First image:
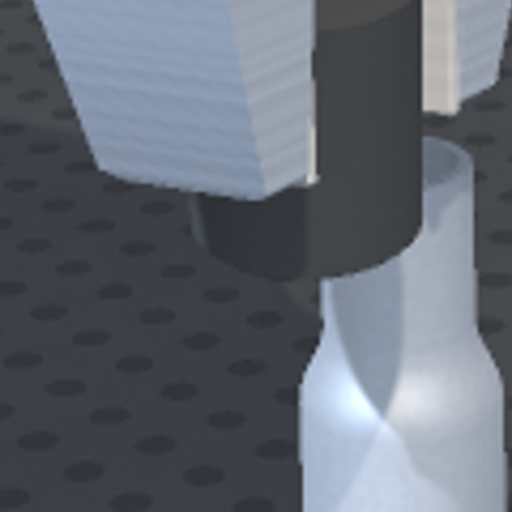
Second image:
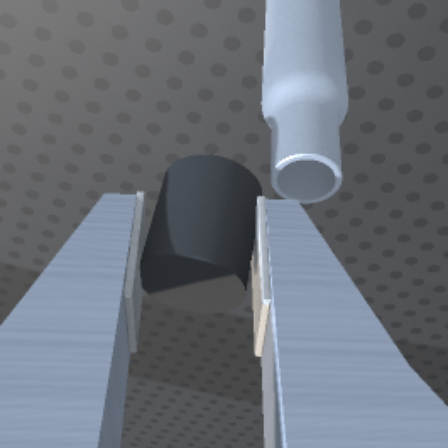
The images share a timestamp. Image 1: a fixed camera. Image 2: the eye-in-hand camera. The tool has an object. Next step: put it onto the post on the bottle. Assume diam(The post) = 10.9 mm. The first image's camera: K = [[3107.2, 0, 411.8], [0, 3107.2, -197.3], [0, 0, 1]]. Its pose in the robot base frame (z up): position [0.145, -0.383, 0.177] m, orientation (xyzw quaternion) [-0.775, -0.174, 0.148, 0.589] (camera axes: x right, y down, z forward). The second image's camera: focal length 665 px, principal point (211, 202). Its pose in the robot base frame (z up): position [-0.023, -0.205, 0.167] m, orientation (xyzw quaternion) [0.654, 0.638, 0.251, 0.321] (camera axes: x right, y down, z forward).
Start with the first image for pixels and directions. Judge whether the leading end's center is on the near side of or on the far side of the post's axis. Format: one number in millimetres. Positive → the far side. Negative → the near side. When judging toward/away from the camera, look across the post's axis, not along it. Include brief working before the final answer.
The first image: leading end at (307, 222), post at (395, 161)
The second image: leading end at (213, 186), post at (306, 180)
Let g be the gap along the axis, d the offset away from the first image's camera, and s the offset to the right in the first image
s ≈ -6.1 mm
In the first image it looks -3.8 mm out along the axis: 0.93 g + 0.37 d + 0.01 s = -3.8
In the second image it looks -14.2 mm across the axis (right is positive): 0.91 d + 0.42 s = -14.2
Solving: g = 1.1 mm, d = -12.8 mm
Answer: -12.8
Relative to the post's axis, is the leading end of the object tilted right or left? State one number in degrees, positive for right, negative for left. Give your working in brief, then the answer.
Leading end at (307, 222)
10 mm back along its center line: (304, 88)
If it were straight, that would be at (302, 80)
The difference has a component of 2.3 px right
At about 15.32 px/mm, that's 2.3 / 15.32 = 0.2 mm
Its rear end leans asin(0.2 / 10) = 1° that way, so its leading end points left
Answer: -1
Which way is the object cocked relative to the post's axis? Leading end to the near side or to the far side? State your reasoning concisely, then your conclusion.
If it were straight, the object would be seen about 67° from end-on
It's seen about 60° from end-on
Its rear end leans 67 - 60 = 7° to the near side, so its leading end points to the far side
Answer: far side
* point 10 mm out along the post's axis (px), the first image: (391, 27)
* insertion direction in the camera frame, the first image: [0.02, 0.96, 0.26]
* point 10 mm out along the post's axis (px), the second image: (307, 230)
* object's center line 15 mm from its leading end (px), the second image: (194, 268)
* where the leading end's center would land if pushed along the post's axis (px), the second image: (213, 182)
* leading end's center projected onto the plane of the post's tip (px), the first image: (308, 237)
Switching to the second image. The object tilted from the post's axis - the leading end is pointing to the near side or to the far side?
near side
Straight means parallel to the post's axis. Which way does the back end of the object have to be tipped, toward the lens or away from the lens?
Toward the lens
